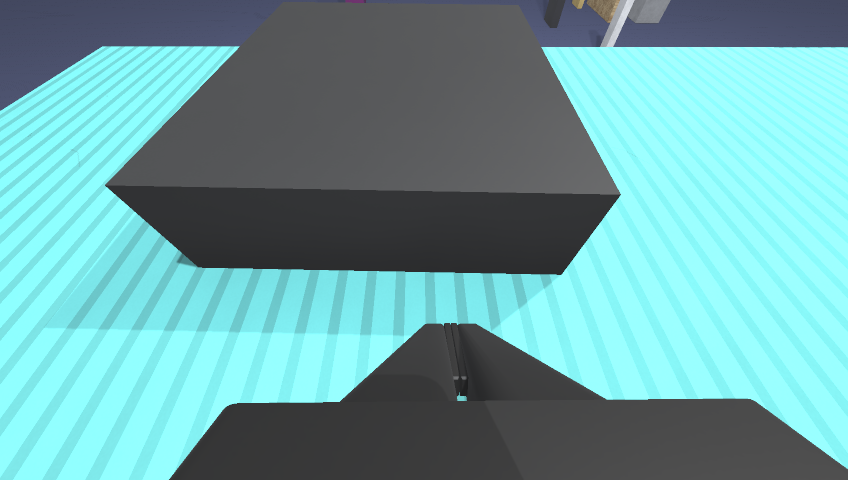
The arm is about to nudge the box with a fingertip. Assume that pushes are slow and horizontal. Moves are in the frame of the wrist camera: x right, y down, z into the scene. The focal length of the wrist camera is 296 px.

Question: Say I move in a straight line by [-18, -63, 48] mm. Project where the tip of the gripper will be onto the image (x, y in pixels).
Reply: [405, 177]

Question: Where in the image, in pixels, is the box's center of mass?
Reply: [392, 108]

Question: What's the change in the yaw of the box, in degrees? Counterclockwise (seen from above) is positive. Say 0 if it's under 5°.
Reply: 0
